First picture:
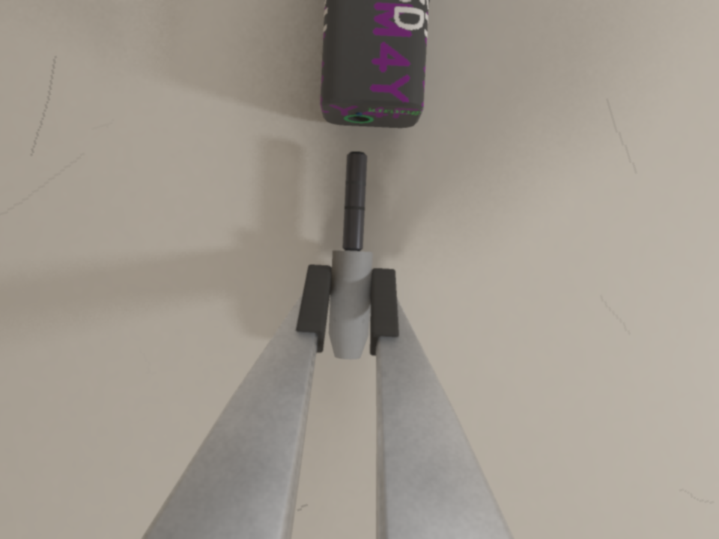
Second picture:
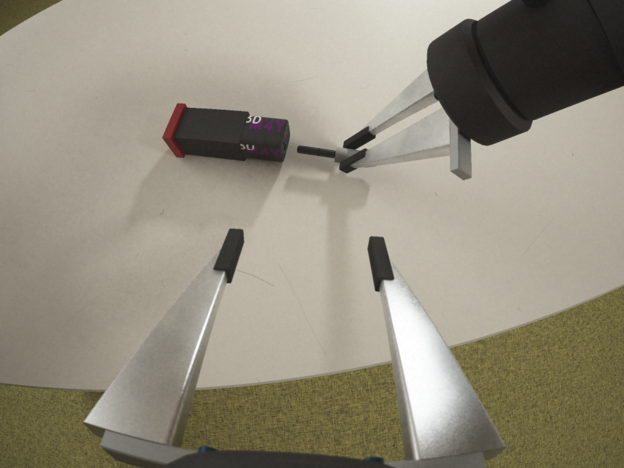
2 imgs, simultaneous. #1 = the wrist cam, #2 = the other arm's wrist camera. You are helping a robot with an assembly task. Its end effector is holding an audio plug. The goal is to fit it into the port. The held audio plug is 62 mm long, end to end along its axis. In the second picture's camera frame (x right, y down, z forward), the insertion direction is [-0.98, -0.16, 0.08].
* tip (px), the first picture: (357, 152)
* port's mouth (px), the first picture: (358, 118)
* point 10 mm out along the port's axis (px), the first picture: (357, 152)
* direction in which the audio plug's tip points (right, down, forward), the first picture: [0.05, -1.00, -0.02]
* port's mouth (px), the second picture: (285, 147)
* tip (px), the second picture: (297, 149)
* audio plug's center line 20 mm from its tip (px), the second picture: (322, 152)
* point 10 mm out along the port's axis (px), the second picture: (297, 148)
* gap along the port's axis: 10.2 mm
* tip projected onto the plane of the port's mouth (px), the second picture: (285, 147)
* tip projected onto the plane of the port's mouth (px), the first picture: (358, 119)
